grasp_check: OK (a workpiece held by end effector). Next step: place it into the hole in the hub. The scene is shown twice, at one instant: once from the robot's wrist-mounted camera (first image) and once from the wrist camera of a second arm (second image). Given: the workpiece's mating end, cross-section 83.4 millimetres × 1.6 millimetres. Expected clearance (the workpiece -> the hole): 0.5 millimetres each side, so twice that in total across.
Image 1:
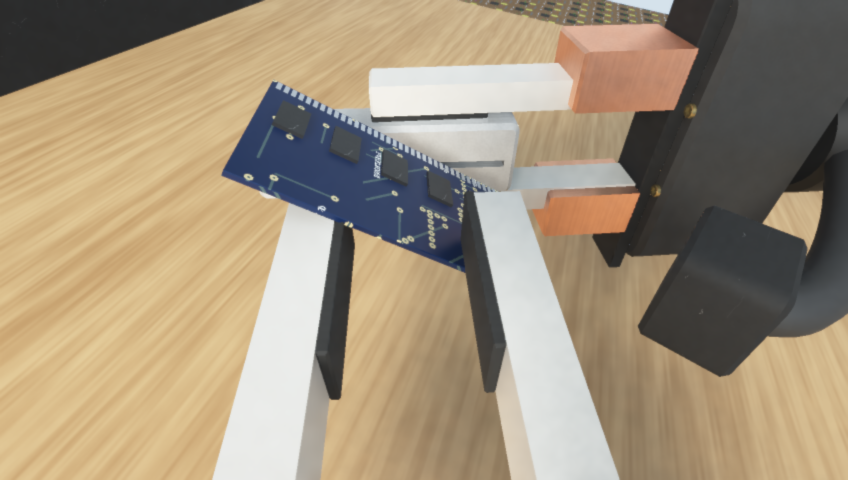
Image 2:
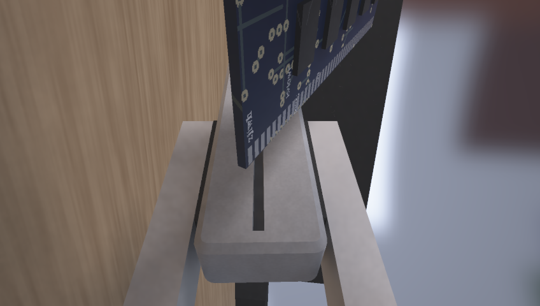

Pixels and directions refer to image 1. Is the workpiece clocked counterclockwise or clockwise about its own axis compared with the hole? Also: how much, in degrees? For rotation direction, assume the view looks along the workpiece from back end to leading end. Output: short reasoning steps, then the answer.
Across its leading end, its midline runs from [279, 85] to [514, 201]
Matched to the hole, that would run from [276, 152] to [542, 147]
So it's rolled about 31° clockwise
Answer: Clockwise, 31 deg

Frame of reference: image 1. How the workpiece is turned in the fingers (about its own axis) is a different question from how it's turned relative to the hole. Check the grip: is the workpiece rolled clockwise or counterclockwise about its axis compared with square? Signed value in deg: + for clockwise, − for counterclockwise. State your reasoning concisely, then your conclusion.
Across its leading end, its midline runs from [279, 85] to [514, 201]
Square in the fingers, that would run from [276, 152] to [542, 147]
So it's rolled about 31° clockwise
Answer: 31

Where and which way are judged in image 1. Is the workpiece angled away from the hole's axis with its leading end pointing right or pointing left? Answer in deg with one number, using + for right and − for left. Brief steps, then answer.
Leading end at [410, 149]
30 mm back along its center line: [411, 212]
If it were straight, that would be at [413, 212]
The difference has a component of 1.6 px left
At about 4.05 px/mm, that's 1.6 / 4.05 = 0.4 mm
Its back end leans asin(0.4 / 30) = 1° that way, so its leading end points right
Answer: 1

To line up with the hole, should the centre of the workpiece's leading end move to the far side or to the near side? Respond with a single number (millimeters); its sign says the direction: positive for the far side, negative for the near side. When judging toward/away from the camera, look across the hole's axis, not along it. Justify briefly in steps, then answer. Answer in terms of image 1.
Image 1: leading end at [410, 149], hole at [388, 166]
Image 2: leading end at [329, 70], hole at [258, 117]
Let g be the gap along the axis, d the offset away from image 1's camera, and s the offset to the right in image 1
s ≈ 7.2 mm
In image 1 it looks -5.2 mm out along the axis: 0.54 g + 0.84 d - 0.04 s = -5.2
In image 2 it looks 12.2 mm out along the axis: 0.81 g + 0.02 d - 0.58 s = 12.2
Solving: g = 20.7 mm, d = -19.1 mm
Answer: 19.1
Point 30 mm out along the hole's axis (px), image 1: [387, 219]
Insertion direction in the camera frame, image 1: [-0.05, -0.66, 0.75]
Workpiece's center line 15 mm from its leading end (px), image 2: [340, 8]
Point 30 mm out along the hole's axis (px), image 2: [258, 23]
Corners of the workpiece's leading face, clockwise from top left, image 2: [365, 27], [370, 28], [252, 162], [244, 159]
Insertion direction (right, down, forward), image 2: [-0.02, 0.74, 0.67]
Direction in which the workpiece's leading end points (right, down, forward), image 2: [-0.01, 0.75, 0.66]
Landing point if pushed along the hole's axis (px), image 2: [318, 132]
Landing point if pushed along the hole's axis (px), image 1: [408, 118]

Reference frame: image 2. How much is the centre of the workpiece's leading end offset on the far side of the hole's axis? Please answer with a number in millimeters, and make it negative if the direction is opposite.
-5.4
